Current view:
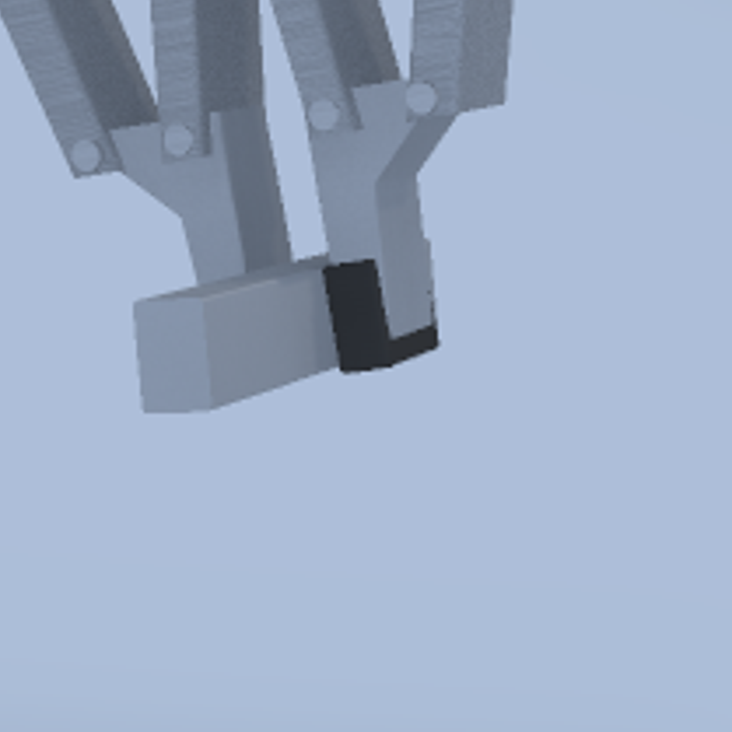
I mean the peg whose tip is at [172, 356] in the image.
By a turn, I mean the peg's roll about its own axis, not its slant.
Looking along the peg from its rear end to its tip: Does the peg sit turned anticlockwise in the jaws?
Yes
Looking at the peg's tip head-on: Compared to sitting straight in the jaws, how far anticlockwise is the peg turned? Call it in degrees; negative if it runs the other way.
-5
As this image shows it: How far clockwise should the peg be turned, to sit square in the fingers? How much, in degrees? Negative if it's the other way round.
-5
